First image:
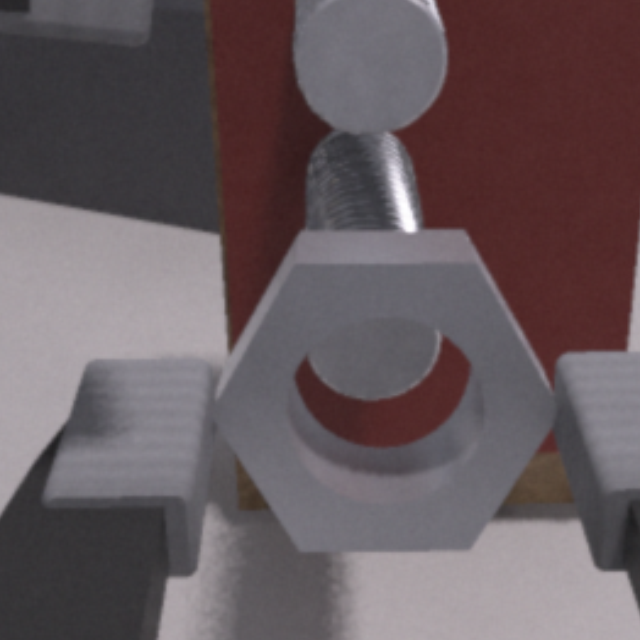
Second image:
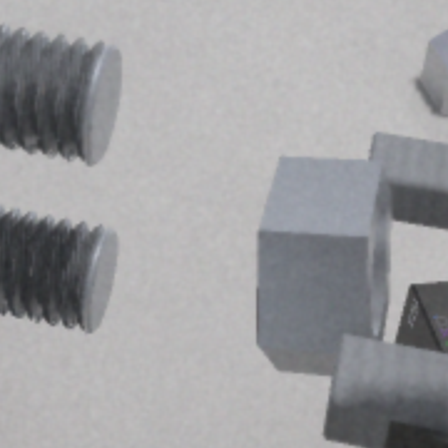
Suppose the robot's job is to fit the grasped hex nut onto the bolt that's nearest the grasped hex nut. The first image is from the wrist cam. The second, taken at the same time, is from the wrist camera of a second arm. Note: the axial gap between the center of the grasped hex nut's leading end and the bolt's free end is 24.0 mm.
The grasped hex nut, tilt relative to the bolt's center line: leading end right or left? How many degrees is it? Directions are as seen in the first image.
0°
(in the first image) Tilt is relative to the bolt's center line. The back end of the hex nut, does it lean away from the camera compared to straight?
No
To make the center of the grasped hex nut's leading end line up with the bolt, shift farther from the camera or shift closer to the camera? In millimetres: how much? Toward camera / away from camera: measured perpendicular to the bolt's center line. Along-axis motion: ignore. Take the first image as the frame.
farther, 10 mm
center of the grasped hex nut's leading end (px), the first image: (381, 365)
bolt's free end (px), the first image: (373, 342)
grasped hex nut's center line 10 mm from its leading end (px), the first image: (384, 399)
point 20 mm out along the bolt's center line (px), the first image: (380, 435)
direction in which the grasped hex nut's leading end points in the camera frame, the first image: [0.02, -0.33, 0.94]
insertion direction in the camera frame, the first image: [-0.01, -0.51, 0.86]
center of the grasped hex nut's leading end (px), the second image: (277, 264)
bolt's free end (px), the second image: (104, 281)
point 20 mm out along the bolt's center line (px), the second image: (241, 309)
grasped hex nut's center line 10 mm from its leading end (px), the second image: (352, 270)
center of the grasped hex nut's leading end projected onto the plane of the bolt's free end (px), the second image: (105, 230)
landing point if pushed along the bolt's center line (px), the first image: (372, 259)
